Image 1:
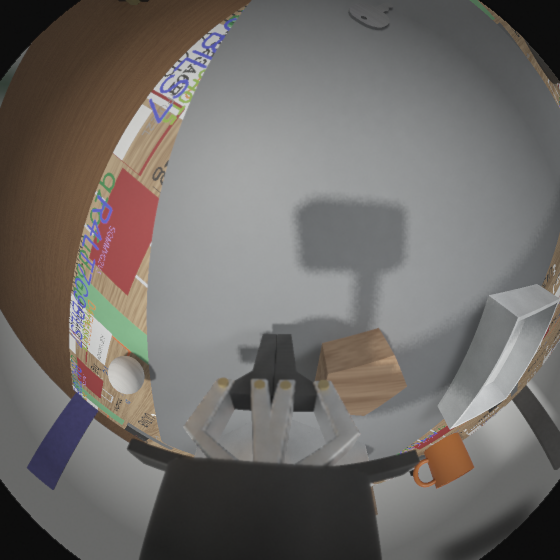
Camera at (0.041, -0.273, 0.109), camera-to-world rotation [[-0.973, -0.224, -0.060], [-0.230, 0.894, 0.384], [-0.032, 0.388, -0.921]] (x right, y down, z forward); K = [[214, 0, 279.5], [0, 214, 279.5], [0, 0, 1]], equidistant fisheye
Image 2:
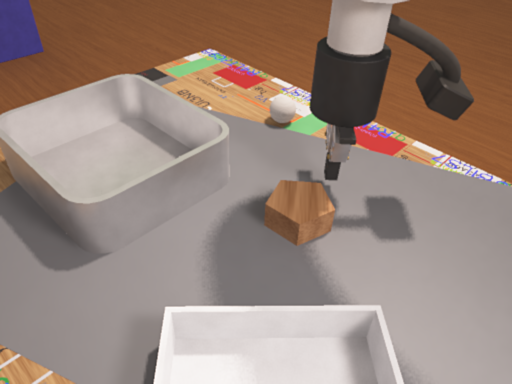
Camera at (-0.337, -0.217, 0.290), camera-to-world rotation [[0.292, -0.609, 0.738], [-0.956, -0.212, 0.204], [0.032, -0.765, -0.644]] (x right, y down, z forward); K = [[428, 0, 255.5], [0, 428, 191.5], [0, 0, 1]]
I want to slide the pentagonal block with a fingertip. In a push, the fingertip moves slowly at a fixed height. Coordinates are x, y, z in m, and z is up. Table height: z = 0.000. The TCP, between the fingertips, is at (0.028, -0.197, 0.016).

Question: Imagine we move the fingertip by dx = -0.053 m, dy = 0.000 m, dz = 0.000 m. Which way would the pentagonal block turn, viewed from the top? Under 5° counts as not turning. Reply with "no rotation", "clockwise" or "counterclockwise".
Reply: clockwise

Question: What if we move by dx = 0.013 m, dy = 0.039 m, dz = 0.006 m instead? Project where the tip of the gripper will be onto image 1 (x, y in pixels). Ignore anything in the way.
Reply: (244, 387)

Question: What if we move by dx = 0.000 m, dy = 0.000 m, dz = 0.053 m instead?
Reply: (271, 428)

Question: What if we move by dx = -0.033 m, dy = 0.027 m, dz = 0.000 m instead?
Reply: (317, 381)

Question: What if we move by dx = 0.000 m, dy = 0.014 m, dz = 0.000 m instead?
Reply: (272, 359)

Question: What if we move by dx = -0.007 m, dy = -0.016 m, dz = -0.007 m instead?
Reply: (296, 316)
